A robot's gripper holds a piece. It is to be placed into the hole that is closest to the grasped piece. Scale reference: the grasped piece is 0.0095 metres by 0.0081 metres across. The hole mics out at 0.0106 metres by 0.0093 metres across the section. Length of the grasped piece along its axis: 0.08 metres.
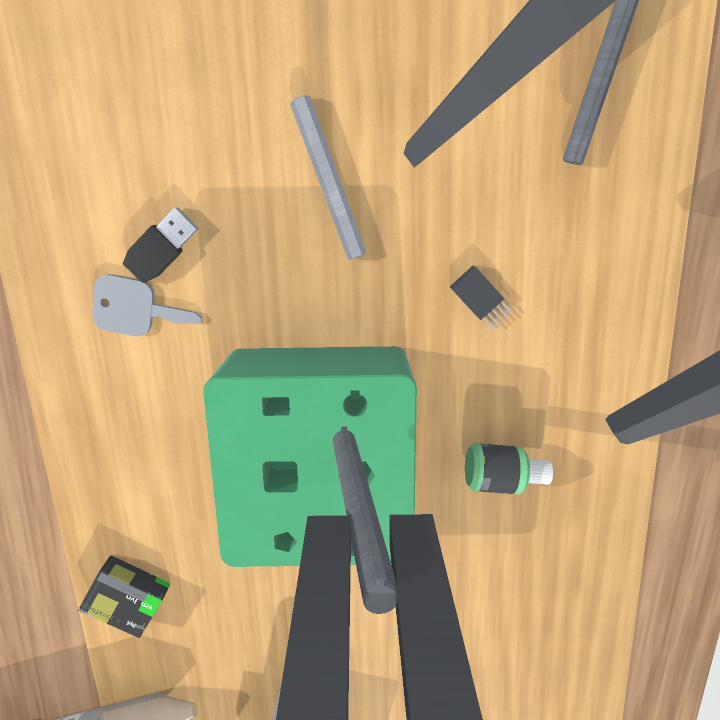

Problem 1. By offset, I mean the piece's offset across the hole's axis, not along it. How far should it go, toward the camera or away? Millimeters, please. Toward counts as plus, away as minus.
+7 mm
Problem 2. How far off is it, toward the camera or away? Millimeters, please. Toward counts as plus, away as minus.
-7 mm
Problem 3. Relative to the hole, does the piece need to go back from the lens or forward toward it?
Forward toward the lens, 7 mm.
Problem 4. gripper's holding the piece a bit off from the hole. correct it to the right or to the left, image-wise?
to the right
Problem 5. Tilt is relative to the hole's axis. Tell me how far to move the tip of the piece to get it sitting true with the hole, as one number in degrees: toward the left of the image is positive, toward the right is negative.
-7°
